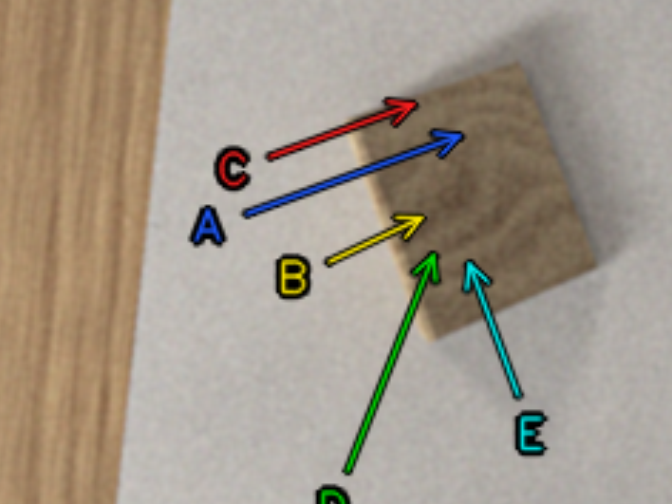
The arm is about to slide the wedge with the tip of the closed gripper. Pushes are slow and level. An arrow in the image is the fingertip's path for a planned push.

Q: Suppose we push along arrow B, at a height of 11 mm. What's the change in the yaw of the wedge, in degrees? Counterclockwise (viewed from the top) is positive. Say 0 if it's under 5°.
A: 0
